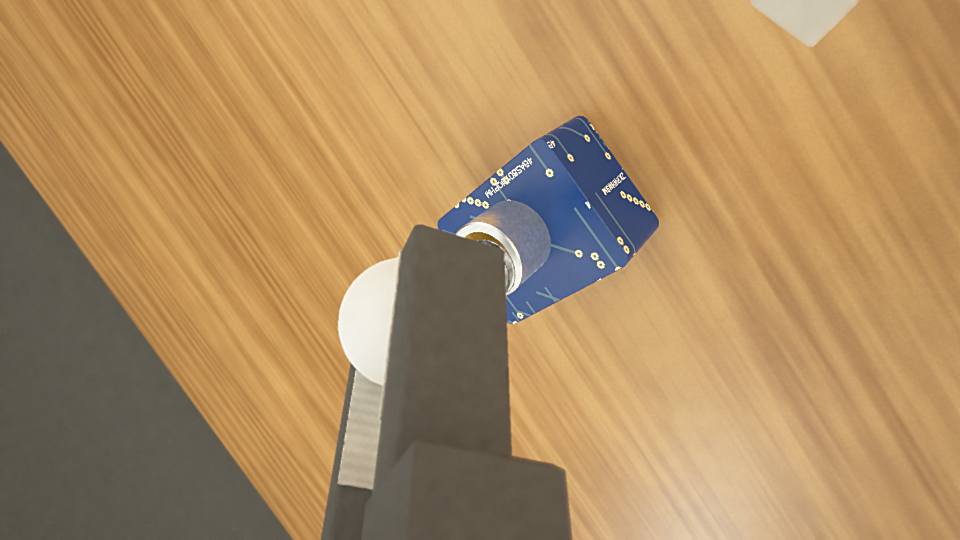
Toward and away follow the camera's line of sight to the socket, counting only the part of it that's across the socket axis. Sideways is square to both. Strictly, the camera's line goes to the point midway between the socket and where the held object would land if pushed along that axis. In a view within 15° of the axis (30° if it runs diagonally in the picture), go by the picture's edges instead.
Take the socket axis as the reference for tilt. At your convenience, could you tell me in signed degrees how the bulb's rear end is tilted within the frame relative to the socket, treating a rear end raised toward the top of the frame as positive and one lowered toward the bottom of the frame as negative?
+4°
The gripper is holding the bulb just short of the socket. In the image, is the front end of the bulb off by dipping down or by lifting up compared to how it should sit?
down
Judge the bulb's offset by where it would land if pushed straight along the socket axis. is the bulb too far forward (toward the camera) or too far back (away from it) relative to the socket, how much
too far forward, 7 mm
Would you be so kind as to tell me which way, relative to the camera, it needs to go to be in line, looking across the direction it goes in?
Away from the camera
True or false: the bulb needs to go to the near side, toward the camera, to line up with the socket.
False
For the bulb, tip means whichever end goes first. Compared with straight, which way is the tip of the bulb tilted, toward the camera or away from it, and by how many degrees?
Away from the camera, 3°
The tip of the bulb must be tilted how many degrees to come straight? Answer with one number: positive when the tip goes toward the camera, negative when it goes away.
+3°
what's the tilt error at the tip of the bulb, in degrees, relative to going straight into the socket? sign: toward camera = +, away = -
-3°
